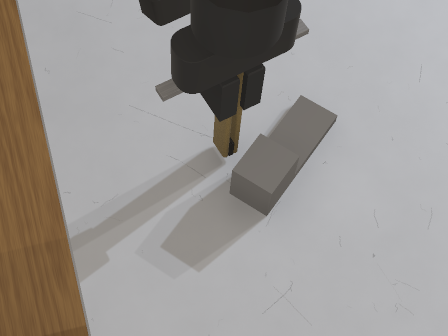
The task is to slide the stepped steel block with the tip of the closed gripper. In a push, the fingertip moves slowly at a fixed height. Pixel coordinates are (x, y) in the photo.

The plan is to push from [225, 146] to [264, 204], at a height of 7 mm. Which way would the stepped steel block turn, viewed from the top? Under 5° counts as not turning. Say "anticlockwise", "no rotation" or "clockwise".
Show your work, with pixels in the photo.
In the photo, it goes mostly down.
The center of mass is at [273, 163]. Projected to the push's height, it's at [272, 169].
The push's line passes left of the center of mass.
Pushing down, left of the center of mass, turns it counterclockwise.
Answer: anticlockwise
